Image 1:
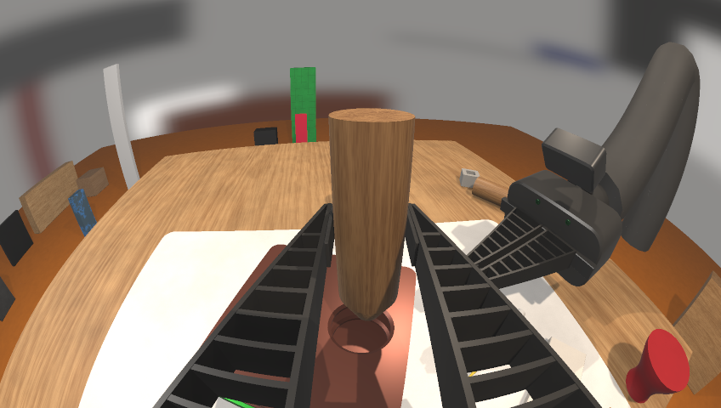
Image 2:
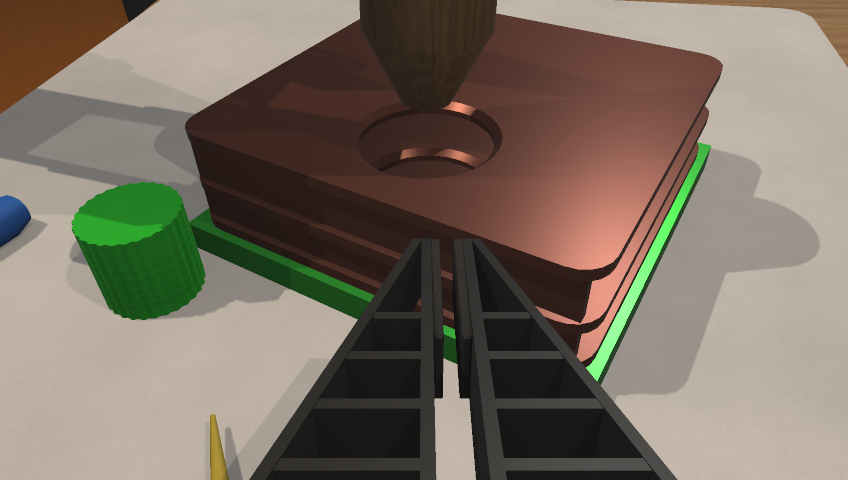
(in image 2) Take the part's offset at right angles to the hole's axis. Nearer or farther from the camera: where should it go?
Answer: farther

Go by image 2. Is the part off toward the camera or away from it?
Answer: toward

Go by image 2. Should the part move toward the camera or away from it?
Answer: away

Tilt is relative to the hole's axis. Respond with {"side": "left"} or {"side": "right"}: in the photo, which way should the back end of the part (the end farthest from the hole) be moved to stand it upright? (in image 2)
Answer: {"side": "left"}

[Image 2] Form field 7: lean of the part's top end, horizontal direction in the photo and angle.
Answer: Right, 2°

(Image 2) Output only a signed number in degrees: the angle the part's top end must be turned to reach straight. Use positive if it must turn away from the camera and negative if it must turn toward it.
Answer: -2

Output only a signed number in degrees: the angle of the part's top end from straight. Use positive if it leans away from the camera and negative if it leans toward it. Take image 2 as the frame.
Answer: 2
